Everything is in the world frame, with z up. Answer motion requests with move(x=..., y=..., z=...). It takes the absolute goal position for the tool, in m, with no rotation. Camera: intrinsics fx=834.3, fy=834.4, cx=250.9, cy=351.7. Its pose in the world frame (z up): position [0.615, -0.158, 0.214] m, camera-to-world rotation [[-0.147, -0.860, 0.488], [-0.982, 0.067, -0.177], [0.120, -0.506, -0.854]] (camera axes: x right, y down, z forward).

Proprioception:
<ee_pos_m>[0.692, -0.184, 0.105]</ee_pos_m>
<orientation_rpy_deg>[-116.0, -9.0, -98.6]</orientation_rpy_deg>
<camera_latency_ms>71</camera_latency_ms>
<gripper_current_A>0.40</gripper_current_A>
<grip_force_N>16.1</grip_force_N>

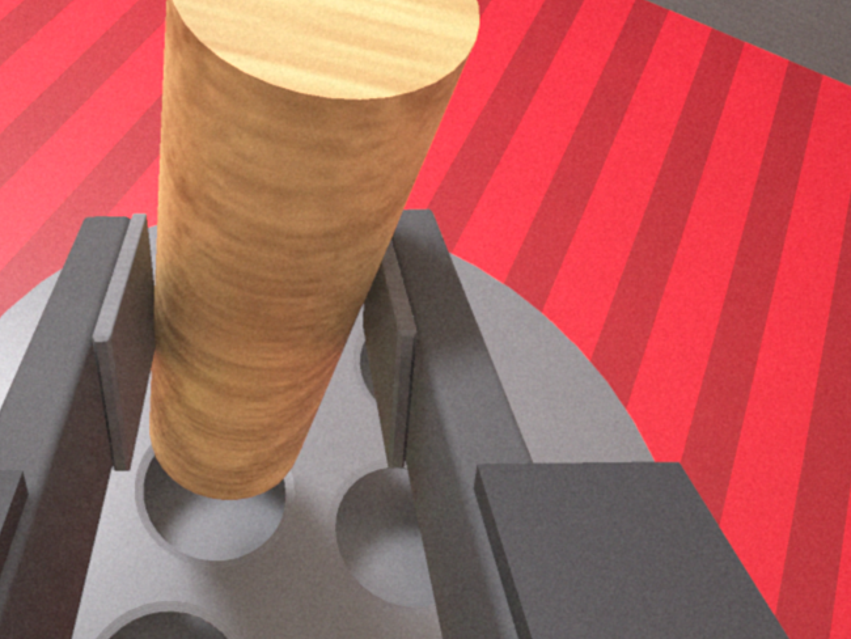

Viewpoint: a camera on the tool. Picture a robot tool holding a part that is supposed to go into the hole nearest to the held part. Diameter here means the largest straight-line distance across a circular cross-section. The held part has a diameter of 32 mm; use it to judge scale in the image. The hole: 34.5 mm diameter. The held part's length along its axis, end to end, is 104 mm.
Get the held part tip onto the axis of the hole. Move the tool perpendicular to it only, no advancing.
move(x=0.691, y=-0.184, z=0.105)
